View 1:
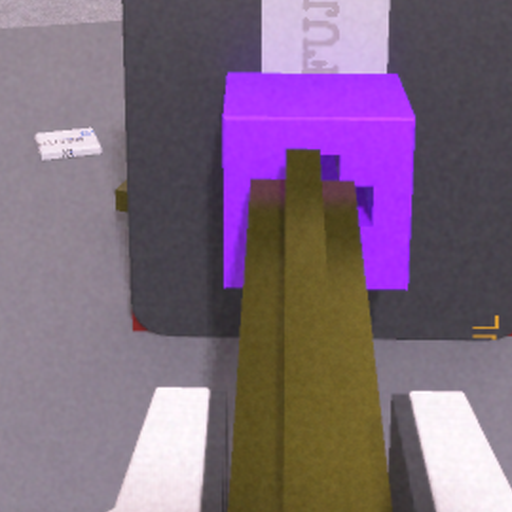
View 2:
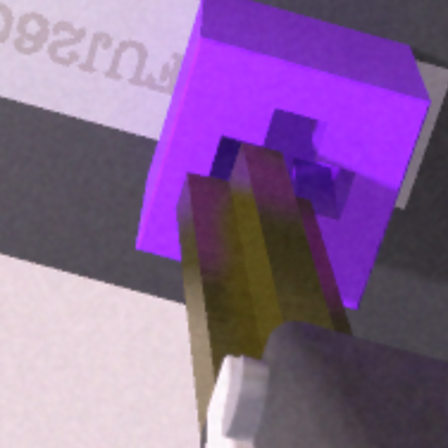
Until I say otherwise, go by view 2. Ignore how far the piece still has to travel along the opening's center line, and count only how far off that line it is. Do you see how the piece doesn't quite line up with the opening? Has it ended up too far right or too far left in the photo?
It's ended up too far left.

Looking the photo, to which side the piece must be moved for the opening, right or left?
Right

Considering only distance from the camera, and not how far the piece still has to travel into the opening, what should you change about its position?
Move it closer to the camera

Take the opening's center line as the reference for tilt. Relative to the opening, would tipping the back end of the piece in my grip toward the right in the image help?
No

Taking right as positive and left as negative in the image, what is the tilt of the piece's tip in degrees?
-6°

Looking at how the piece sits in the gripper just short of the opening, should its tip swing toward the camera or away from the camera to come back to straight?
Its tip should swing 3° away from the camera.

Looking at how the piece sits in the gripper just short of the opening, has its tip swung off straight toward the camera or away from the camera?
Its tip has swung 3° toward the camera.
